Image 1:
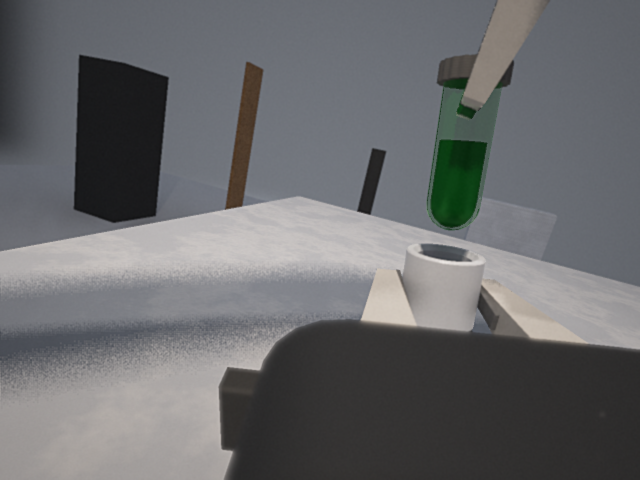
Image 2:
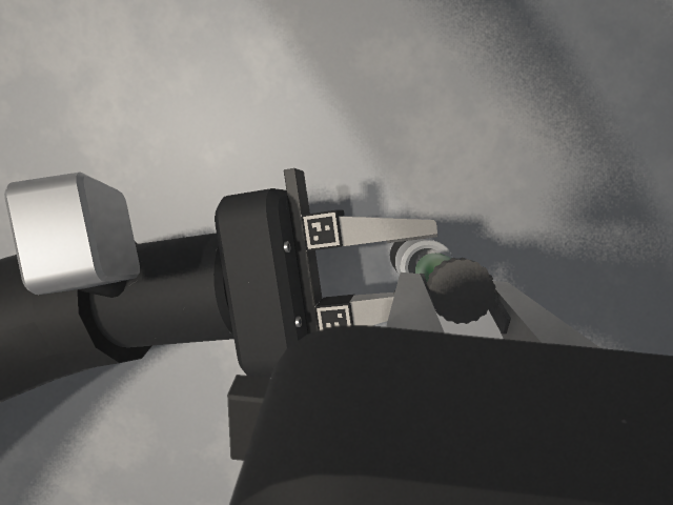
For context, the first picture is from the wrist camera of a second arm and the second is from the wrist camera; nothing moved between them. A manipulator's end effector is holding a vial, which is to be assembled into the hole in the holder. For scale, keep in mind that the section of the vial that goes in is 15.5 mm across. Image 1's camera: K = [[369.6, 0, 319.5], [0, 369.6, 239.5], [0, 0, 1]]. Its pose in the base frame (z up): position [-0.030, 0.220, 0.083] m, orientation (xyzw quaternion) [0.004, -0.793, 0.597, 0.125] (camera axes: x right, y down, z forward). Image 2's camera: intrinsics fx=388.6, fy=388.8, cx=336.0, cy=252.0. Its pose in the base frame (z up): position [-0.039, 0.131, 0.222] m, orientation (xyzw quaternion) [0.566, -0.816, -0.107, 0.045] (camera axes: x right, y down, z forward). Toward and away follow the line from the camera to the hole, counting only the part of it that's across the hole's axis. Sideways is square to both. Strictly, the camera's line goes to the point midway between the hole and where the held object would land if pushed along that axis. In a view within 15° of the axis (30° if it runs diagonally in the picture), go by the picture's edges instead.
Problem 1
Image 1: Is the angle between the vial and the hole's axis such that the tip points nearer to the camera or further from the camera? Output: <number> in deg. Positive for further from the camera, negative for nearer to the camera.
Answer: 0
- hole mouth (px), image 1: [445, 252]
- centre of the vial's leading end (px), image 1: [448, 229]
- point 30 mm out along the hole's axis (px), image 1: [461, 154]
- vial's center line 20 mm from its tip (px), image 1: [459, 163]
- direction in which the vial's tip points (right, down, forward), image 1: [-0.08, 0.97, 0.24]
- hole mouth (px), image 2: [427, 267]
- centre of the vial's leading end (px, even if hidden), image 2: [431, 269]
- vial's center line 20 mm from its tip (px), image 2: [441, 277]
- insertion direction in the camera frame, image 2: [0.05, -0.10, 0.99]
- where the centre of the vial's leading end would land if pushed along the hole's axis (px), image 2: [427, 267]
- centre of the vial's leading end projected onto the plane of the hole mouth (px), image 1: [444, 252]
